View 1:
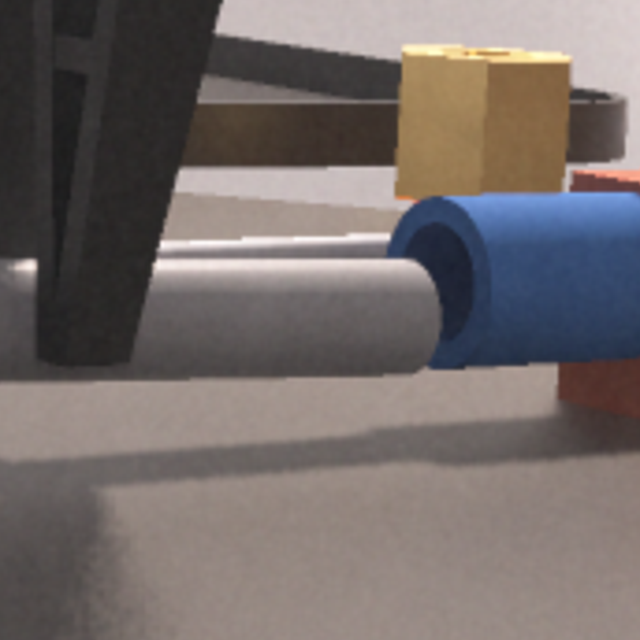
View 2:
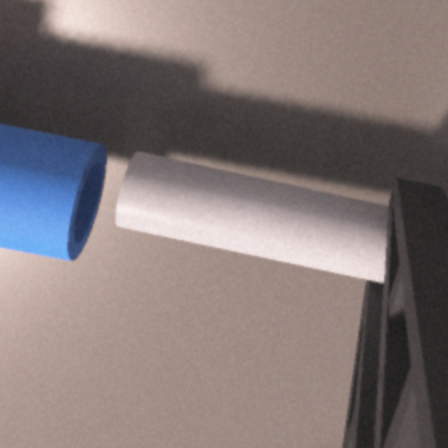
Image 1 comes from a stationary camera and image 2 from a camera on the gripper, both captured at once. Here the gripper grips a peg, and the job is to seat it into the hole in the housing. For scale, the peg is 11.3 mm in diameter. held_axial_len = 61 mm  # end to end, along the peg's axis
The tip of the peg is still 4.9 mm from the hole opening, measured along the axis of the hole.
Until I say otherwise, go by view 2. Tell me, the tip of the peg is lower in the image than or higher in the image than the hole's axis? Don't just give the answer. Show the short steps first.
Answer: Leading end at [128, 188], hole at [88, 201]
Gap along the axis ≈ 4.9 mm
Pushed straight in, it lands at [95, 182]
Its miss has a component of 20.7 px up in the image
Scale that way ≈ 6.97 px/mm
Offset = 20.7 / 6.97 = 3.0 mm
Final answer: higher

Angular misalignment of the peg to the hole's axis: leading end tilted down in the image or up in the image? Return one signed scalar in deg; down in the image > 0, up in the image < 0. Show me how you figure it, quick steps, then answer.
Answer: Leading end at [128, 188]
30 mm back along its center line: [325, 231]
If it were straight, that would be at [326, 227]
The difference has a component of 3.6 px down in the image
At about 6.75 px/mm, that's 3.6 / 6.75 = 0.5 mm
Its tail end leans asin(0.5 / 30) = 1° that way, so its leading end points up in the image
Final answer: -1

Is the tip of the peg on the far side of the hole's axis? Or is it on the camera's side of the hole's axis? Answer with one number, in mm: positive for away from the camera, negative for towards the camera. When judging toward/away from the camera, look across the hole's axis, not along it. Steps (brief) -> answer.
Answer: View 2: leading end at [128, 188], hole at [88, 201]
View 1: leading end at [404, 317], hole at [436, 283]
Let g be the gap along the axis, d the offset away from view 2's camera, and s the offset downward in view 2
s ≈ -3.0 mm
In view 2 it looks 5.1 mm out along the axis: 0.98 g + 0.21 d = 5.1
In view 1 it looks 3.2 mm across the axis (down is positive): 0.71 d - 0.7 s = 3.2
Solving: g = 4.9 mm, d = 1.5 mm
Final answer: 1.5
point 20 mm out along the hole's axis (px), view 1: [269, 290]
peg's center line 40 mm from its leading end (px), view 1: [54, 320]
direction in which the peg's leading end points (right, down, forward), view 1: [0.81, -0.02, 0.59]
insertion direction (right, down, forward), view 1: [0.81, -0.06, 0.58]
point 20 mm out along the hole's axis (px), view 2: [224, 228]
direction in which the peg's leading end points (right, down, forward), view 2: [-0.97, -0.22, -0.05]
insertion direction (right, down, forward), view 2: [-0.98, -0.21, -0.08]
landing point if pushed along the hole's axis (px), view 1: [444, 315]

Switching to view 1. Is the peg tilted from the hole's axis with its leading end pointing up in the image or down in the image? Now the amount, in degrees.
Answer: down, 2°

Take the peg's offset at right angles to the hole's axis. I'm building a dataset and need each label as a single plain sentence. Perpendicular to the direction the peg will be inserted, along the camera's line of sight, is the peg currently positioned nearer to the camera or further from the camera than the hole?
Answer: It is positioned nearer to the camera.

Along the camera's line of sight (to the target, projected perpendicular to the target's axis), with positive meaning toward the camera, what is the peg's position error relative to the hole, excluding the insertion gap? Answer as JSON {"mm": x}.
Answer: {"mm": 1.0}
